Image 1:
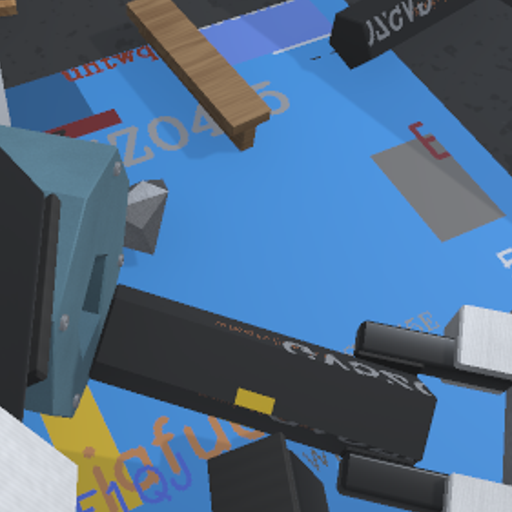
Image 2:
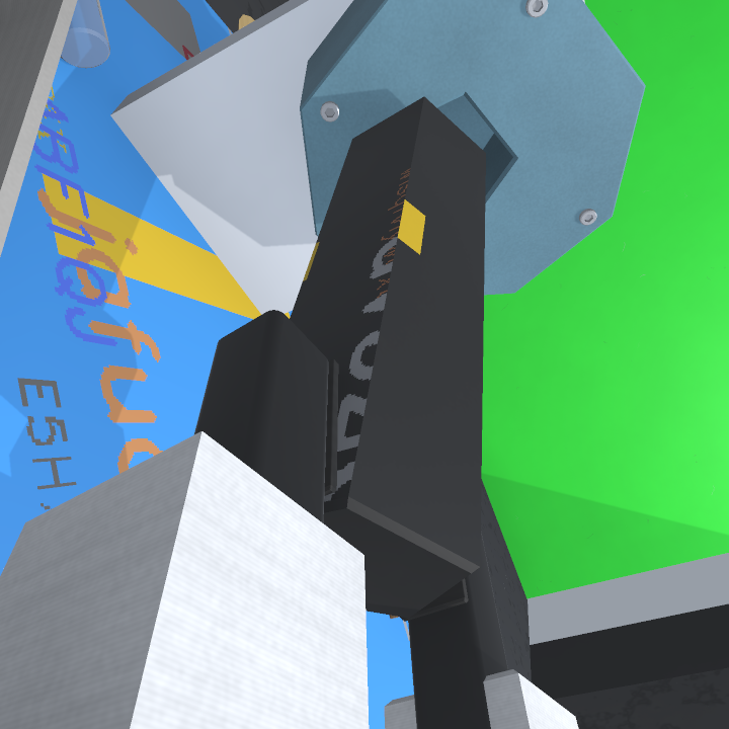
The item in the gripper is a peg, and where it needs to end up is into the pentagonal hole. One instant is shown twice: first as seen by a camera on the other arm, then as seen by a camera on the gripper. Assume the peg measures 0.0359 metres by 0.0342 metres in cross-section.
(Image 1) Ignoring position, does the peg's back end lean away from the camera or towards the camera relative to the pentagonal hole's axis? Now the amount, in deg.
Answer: 10° away

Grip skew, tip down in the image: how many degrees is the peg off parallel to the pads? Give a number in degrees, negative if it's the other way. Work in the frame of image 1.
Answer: -1

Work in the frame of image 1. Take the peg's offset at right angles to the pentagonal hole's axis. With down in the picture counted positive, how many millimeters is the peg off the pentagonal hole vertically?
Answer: 9 mm

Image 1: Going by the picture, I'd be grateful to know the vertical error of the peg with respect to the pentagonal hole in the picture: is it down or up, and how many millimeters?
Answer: Down, 9 mm

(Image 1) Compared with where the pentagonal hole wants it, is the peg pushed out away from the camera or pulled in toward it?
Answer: Pushed out

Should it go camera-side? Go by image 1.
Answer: Yes.

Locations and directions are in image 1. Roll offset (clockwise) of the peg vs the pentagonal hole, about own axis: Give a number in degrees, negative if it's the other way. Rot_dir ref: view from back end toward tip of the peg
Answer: -8

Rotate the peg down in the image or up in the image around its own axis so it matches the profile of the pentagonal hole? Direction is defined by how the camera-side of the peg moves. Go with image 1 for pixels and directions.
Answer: Up

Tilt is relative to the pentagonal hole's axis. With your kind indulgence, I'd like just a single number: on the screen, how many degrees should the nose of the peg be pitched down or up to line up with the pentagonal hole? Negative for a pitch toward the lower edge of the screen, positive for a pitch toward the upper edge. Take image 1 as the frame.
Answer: -5°

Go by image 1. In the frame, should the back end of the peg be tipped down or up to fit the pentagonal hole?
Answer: up
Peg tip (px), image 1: x=102, y=329
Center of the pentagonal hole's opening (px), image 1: x=93, y=302
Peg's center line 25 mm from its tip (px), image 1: x=169, y=350
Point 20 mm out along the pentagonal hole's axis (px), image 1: x=148, y=313
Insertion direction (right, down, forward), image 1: [-0.97, -0.19, 0.14]
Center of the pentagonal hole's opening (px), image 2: x=443, y=168
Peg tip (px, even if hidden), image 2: x=416, y=164
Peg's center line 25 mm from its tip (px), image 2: x=407, y=214
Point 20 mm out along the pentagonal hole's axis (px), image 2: x=453, y=200
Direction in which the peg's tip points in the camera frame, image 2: [0.15, -0.72, 0.67]
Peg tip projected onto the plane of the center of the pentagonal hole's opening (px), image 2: x=415, y=157
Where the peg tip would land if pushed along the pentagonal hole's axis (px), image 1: x=89, y=326

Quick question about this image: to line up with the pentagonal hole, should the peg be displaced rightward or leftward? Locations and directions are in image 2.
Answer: It should be displaced rightward.
